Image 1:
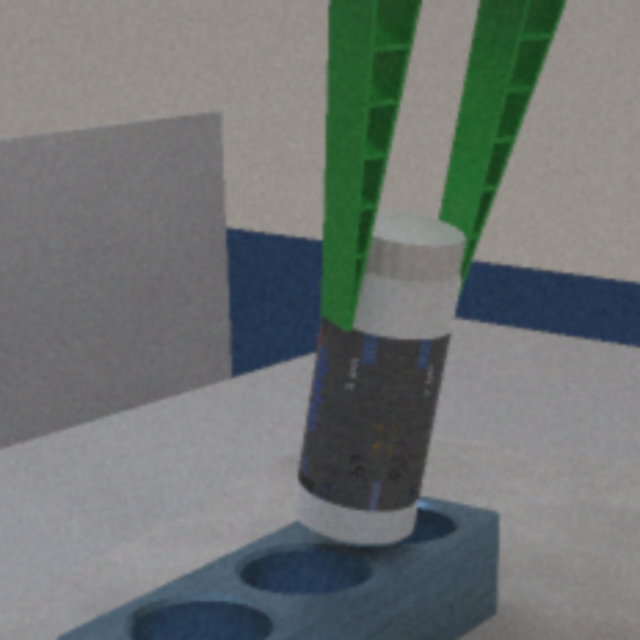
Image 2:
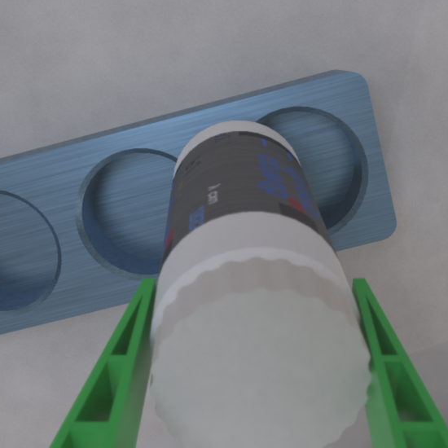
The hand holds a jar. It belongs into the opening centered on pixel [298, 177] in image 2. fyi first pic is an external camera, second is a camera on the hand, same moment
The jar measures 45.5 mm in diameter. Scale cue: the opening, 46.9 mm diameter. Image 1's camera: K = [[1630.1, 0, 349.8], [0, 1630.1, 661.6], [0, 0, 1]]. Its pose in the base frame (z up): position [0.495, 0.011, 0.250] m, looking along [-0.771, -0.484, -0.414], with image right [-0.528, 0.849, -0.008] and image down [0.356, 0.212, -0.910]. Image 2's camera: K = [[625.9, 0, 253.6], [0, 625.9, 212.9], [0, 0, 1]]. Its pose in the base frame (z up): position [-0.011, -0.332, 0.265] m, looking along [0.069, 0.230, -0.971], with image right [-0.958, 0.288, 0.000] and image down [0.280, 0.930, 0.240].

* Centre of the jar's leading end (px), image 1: (352,521)
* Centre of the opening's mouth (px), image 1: (394,521)
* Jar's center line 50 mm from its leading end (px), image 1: (374,395)
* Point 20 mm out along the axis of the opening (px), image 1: (395,471)
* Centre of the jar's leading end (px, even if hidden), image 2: (237,181)
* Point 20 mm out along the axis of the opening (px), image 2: (302,188)
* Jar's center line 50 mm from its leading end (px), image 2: (245,244)
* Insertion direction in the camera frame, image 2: [0.00, -0.24, 0.97]
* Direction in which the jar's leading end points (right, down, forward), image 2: [-0.07, -0.40, 0.91]
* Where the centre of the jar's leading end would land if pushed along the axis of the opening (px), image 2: (238,178)
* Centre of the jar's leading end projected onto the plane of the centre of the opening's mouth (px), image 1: (352,534)
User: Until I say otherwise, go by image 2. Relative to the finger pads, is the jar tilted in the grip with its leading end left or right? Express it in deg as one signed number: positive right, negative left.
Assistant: -4
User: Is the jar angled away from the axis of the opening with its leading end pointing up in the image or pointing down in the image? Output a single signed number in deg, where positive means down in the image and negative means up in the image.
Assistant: -10
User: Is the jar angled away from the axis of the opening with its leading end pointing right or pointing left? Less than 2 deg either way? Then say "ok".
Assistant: Left
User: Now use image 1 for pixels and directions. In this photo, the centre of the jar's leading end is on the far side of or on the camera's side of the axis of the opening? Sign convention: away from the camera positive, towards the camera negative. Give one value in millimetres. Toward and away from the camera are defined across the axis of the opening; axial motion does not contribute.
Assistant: -15
